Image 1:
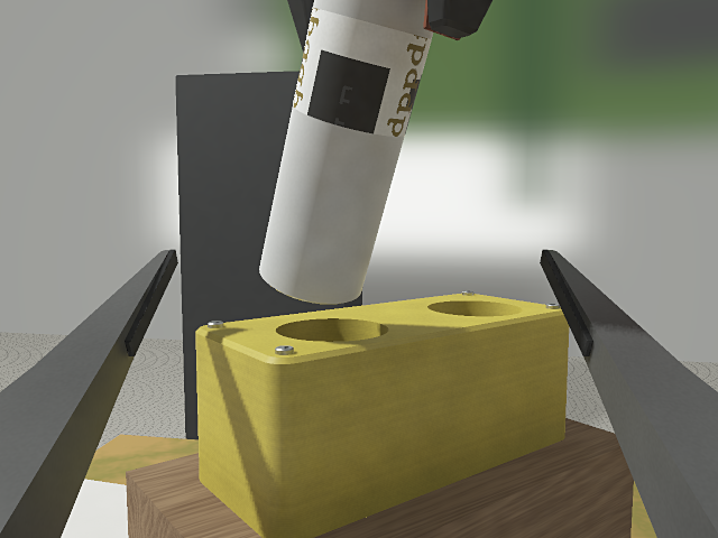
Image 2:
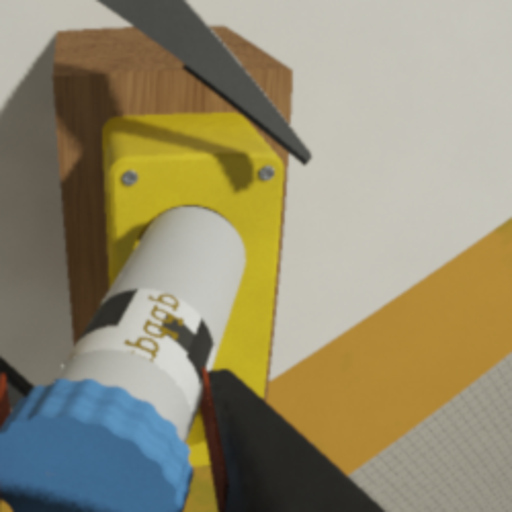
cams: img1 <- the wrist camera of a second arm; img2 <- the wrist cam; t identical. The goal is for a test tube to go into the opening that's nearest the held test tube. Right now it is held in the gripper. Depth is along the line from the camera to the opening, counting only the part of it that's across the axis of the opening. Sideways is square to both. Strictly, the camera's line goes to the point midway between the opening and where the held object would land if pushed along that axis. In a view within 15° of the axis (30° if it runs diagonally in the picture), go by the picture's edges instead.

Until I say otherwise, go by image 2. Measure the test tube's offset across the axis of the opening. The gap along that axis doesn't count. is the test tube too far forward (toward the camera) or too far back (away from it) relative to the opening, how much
too far forward, 7 mm
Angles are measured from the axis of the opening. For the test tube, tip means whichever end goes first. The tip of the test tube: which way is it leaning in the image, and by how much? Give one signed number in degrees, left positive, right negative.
-20.6°
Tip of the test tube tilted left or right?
Right
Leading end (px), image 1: [310, 281]
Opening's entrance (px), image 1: [332, 329]
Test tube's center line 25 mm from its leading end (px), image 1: [331, 193]
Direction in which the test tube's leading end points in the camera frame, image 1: [-0.24, 0.90, 0.37]
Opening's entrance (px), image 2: [187, 254]
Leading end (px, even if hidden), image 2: [194, 252]
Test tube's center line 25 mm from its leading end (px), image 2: [172, 300]
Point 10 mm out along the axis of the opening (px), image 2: [192, 270]
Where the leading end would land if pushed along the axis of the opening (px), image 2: [186, 231]
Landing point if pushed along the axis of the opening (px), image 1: [310, 332]
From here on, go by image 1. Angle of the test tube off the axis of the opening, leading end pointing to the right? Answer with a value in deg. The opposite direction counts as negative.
-13.0
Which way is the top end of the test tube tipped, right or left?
It's tipped right.
